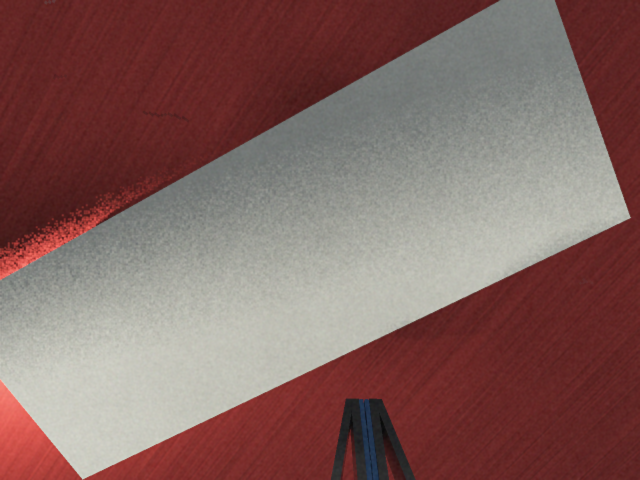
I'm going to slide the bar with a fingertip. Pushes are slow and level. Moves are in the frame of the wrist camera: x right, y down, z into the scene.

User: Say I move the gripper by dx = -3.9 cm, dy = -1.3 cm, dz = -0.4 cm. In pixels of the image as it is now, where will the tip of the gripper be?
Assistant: [187, 355]

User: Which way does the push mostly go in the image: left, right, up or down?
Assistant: left

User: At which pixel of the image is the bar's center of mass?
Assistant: [285, 243]

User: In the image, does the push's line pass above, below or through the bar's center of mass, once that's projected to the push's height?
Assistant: Below it

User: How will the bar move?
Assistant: It slides, and turns clockwise by about 15° (seen from above).

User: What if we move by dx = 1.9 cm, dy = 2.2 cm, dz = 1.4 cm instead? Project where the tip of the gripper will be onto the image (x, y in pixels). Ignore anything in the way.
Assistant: [427, 468]
